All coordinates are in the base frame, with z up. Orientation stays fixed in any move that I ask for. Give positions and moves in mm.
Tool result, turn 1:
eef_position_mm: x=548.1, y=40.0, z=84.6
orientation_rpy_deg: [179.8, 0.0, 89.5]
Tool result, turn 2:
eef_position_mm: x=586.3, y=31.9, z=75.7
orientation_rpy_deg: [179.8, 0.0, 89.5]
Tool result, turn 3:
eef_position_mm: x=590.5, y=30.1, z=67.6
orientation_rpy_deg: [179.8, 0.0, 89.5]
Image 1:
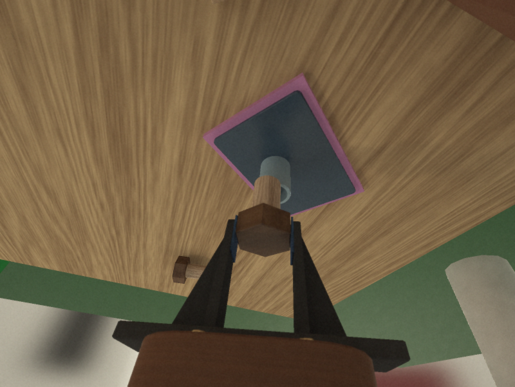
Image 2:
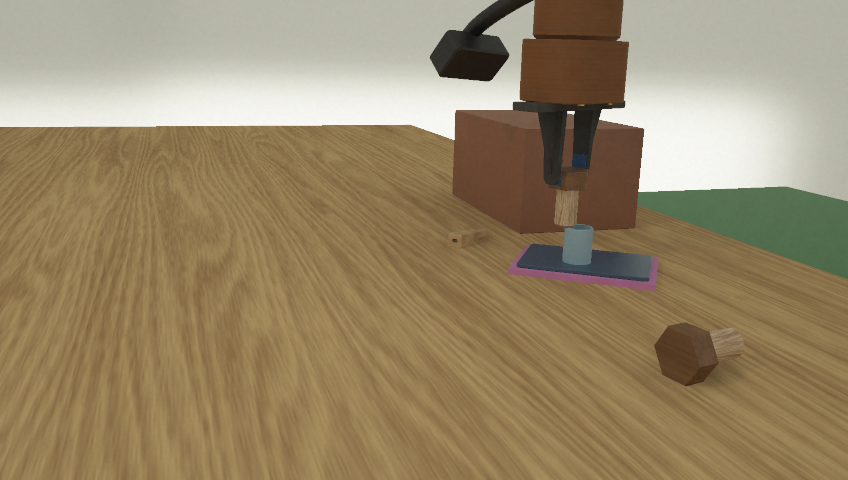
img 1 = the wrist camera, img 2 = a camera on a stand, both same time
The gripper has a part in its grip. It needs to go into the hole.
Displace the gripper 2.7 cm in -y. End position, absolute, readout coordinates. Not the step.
x=590.5, y=3.1, z=67.6

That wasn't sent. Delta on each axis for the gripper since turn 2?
x=4.2, y=-1.8, z=-8.1

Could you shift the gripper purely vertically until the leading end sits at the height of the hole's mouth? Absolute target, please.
x=590.5, y=30.1, z=67.5
